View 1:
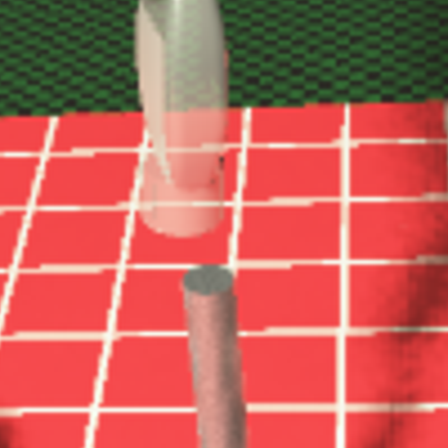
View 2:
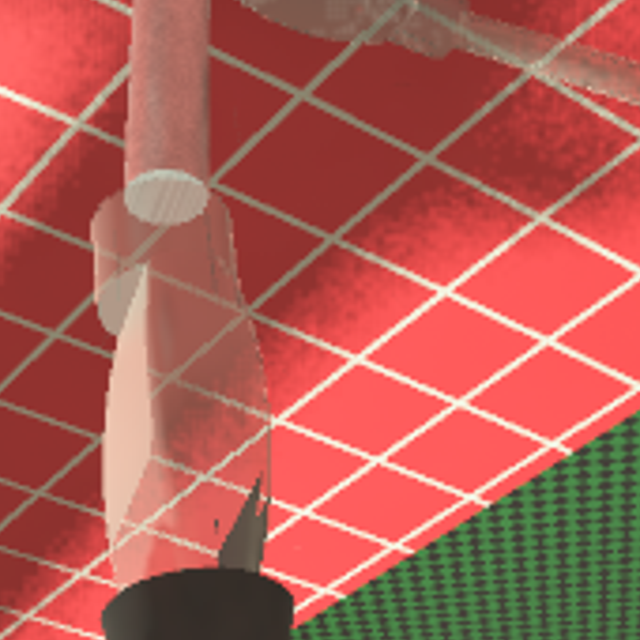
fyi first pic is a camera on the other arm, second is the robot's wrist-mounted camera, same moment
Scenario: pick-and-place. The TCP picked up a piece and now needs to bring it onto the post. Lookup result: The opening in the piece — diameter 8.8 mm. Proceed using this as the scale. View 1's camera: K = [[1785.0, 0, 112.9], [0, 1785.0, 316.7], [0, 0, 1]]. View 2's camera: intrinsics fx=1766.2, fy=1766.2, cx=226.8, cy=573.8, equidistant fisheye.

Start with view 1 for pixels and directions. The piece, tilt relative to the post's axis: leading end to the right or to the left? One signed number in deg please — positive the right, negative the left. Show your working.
Leading end at (182, 216)
30 mm back along its center line: (181, 42)
If it were straight, that would be at (165, 47)
The difference has a component of 16.7 px to the right
At about 6.77 px/mm, that's 16.7 / 6.77 = 2.5 mm
Its tail end leans asin(2.5 / 30) = 5° that way, so its leading end points to the left
Answer: -5
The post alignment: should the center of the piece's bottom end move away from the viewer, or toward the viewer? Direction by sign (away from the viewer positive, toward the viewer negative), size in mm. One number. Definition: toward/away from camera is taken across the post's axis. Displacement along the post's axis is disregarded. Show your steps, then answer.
View 1: leading end at (182, 216), post at (208, 279)
View 2: leading end at (161, 222), post at (166, 197)
Let g be the gap along the axis, d the offset away from view 1's camera, and s the offset to the right in view 1
s ≈ -3.0 mm
In view 1 it looks 10.3 mm out along the axis: 0.81 g + 0.58 d = 10.3
In view 2 it looks 2.3 mm out along the axis: 0.75 g - 0.6 d + 0.27 s = 2.3
Solving: g = 8.7 mm, d = 5.7 mm
Answer: -5.7
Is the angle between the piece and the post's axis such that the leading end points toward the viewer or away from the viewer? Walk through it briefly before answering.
Leading end at (182, 216)
30 mm back along its center line: (181, 42)
If it were straight, that would be at (165, 47)
The difference has a component of 3.9 px away from the viewer
At about 3.23 px/mm, that's 3.9 / 3.23 = 1.2 mm
Its tail end leans asin(1.2 / 30) = 2° that way, so its leading end points toward the viewer
Answer: Toward
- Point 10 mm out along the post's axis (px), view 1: (203, 226)
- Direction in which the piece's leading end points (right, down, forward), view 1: [0.03, 0.82, 0.57]
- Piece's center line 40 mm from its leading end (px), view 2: (197, 603)
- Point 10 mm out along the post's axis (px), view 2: (163, 276)
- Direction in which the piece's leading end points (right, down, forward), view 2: [-0.09, -0.87, 0.48]
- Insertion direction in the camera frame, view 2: [0.00, -0.88, 0.48]
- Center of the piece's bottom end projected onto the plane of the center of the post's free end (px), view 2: (163, 154)
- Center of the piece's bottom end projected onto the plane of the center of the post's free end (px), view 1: (187, 260)
